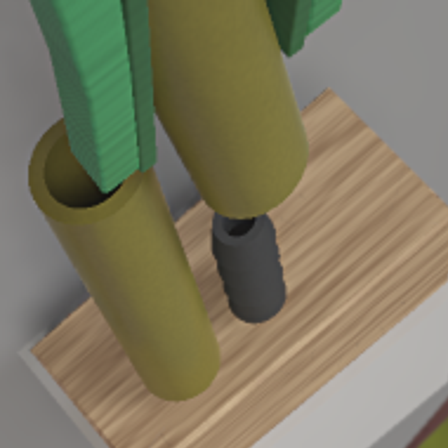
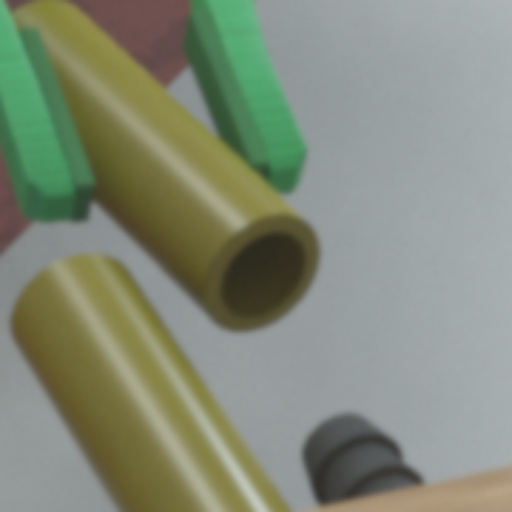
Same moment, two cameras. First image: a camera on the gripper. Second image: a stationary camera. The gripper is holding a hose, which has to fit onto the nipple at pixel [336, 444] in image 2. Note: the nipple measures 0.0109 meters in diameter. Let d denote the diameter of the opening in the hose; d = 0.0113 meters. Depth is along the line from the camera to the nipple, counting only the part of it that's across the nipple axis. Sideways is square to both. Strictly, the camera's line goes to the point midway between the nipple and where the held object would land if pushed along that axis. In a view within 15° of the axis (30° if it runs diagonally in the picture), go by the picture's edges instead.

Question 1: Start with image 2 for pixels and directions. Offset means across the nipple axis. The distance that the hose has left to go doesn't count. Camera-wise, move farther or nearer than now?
Farther
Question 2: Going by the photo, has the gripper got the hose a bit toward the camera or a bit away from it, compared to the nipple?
A bit toward the camera, 6.7 mm.
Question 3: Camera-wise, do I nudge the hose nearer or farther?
farther
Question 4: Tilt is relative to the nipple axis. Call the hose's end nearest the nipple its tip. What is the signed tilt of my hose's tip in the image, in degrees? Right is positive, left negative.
7.3°
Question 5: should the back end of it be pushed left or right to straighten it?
right
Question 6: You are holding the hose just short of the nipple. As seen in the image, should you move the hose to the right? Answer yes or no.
No
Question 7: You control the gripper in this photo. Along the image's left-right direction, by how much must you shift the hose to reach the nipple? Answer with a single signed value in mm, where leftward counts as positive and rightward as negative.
+4.4 mm
